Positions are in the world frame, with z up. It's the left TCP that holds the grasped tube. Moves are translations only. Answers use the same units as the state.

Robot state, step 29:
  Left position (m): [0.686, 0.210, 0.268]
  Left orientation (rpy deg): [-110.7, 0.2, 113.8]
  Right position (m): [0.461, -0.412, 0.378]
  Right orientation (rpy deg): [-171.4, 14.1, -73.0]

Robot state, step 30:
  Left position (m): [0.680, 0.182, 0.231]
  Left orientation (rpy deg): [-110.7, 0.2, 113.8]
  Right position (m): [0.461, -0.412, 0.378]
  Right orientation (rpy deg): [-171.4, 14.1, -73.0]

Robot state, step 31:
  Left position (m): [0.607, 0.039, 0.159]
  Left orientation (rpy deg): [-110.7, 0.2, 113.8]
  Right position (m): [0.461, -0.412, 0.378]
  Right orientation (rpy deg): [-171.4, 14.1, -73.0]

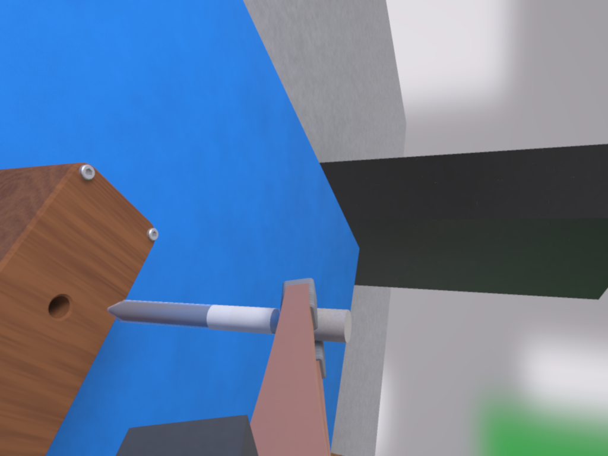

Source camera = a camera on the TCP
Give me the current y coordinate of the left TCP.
0.039

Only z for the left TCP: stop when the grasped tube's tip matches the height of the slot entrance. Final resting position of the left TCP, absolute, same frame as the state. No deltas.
[0.607, 0.039, 0.139]

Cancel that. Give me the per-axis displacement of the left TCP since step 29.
[-0.079, -0.171, -0.109]
